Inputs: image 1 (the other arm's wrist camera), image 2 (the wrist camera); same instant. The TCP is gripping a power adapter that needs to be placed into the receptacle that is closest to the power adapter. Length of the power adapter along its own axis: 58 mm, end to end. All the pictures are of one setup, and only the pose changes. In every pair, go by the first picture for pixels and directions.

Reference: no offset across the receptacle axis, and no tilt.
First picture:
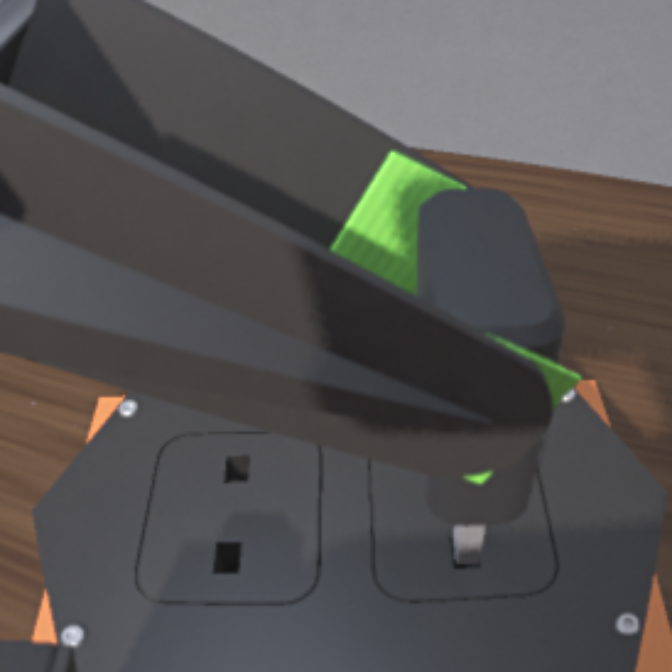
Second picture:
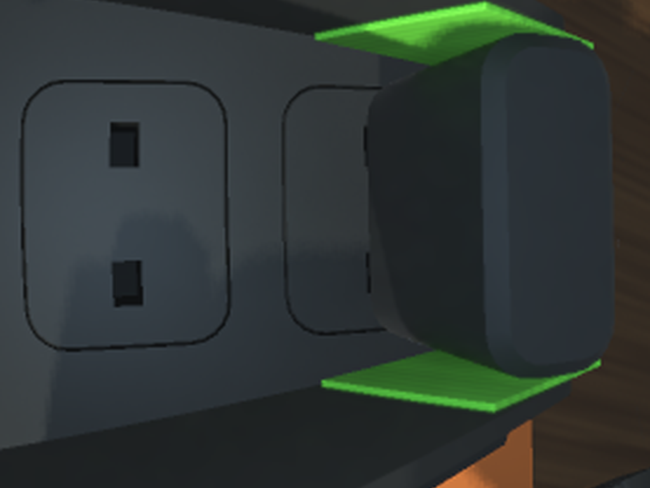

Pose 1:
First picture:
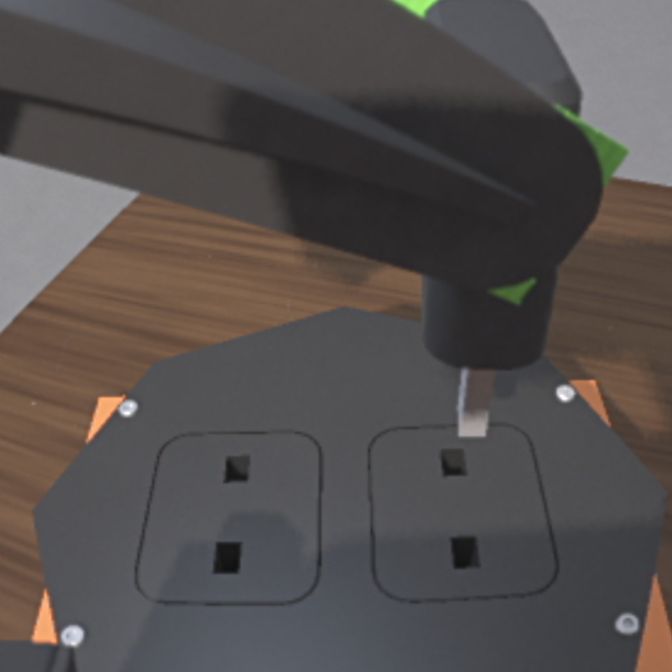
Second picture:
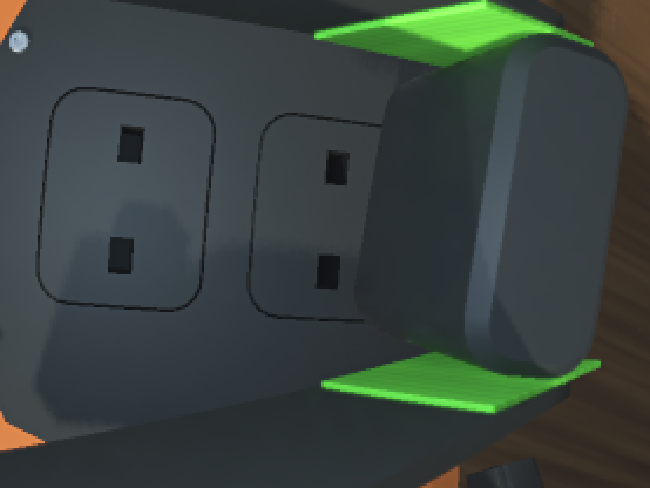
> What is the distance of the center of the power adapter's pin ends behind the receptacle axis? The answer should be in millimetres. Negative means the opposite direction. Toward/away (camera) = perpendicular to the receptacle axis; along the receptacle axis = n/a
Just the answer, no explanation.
+1.7
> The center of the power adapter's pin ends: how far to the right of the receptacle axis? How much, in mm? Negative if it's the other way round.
-1.2
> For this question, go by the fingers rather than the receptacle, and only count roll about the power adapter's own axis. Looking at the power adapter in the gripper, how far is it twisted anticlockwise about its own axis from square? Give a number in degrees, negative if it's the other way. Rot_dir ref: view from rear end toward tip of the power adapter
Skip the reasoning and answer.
-11
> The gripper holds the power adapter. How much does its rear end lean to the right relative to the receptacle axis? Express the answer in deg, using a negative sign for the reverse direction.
+1

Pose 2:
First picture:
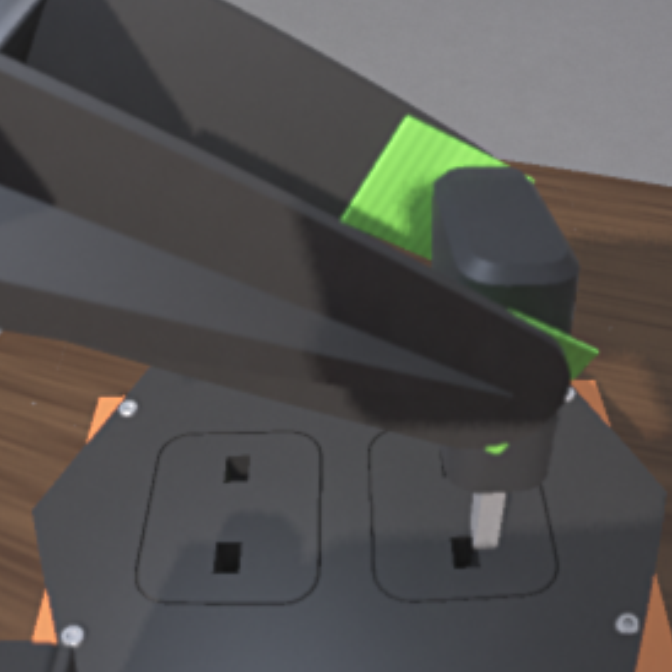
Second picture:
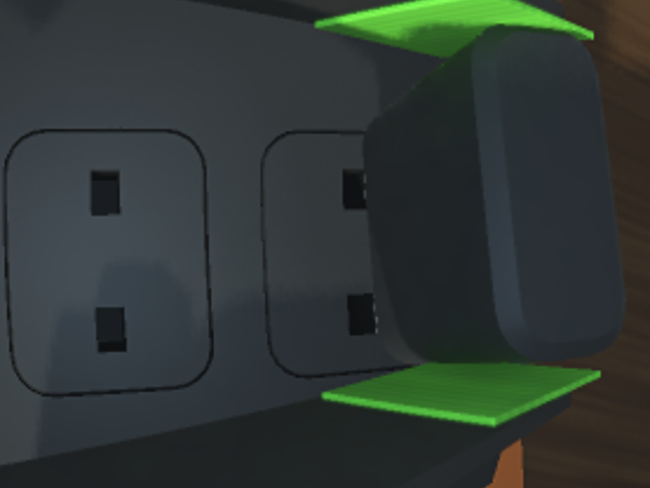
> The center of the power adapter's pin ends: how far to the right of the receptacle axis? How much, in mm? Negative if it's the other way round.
+2.8
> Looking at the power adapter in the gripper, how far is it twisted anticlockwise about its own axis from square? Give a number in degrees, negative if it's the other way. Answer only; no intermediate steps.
0
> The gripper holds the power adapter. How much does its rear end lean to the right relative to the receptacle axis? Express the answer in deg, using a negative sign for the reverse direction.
-1

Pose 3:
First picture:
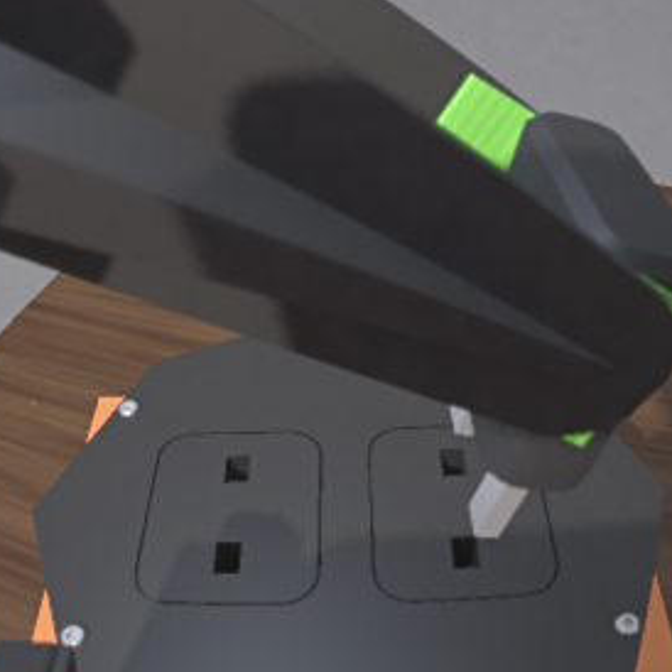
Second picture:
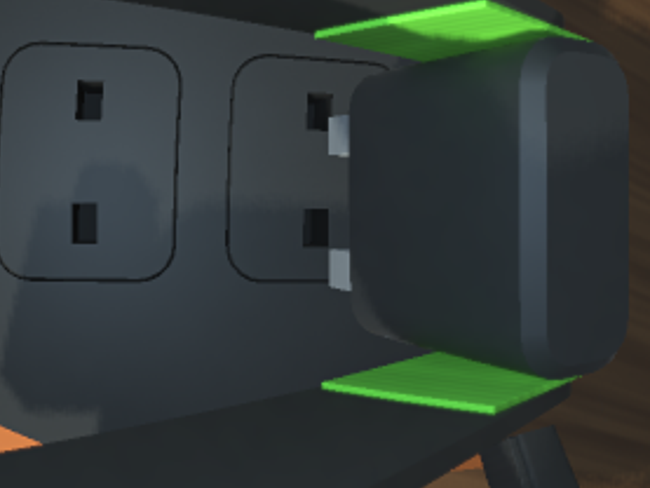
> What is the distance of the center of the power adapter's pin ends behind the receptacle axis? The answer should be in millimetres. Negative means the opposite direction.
-6.1
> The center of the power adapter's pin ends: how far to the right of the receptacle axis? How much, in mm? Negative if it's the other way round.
+1.4
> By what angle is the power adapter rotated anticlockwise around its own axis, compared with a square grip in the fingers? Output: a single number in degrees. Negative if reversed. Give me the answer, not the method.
0
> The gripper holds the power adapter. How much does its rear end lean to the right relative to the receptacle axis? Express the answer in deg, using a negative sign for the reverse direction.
+15

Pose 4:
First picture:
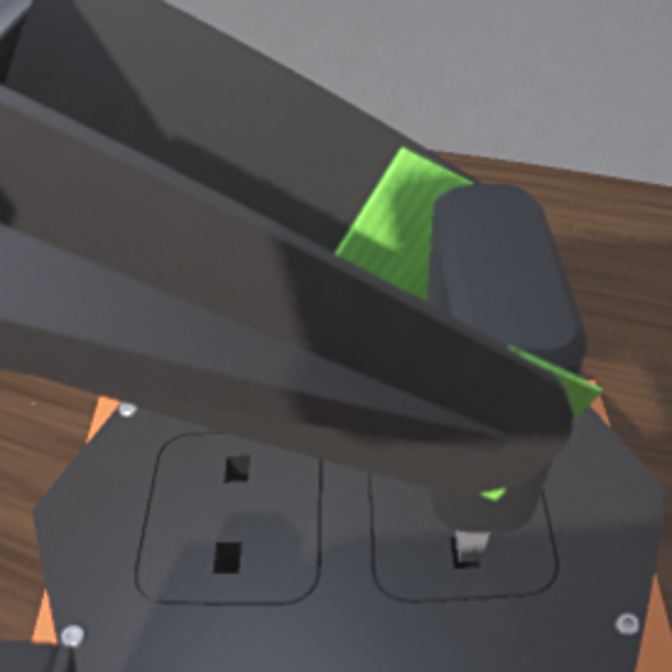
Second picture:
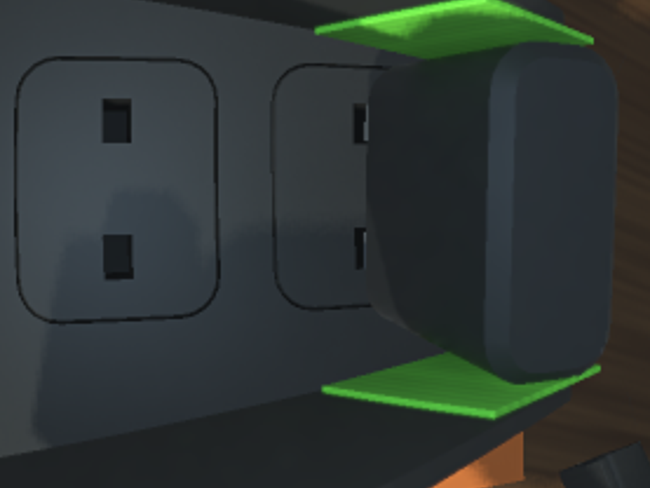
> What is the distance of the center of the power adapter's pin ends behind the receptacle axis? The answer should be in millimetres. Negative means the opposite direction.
-0.1
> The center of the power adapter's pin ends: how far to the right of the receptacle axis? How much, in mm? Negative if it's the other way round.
+0.4
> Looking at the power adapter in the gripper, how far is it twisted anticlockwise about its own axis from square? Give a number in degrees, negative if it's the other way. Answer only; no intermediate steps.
0
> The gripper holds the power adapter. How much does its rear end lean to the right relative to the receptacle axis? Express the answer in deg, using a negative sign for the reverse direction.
+2
